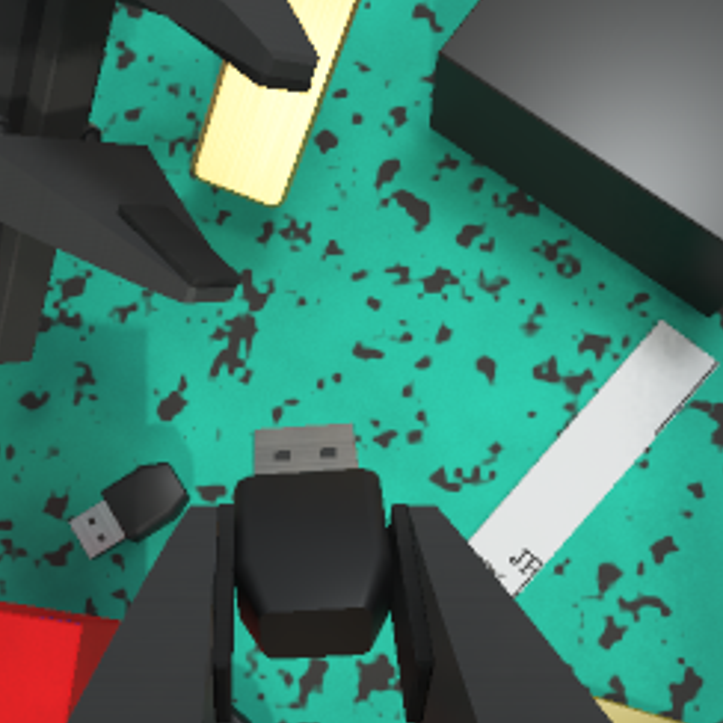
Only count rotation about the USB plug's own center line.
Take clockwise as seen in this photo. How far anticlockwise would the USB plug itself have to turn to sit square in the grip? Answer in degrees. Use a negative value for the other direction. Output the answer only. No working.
-4.8
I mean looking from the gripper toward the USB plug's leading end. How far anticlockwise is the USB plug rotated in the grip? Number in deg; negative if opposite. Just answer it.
+4.8
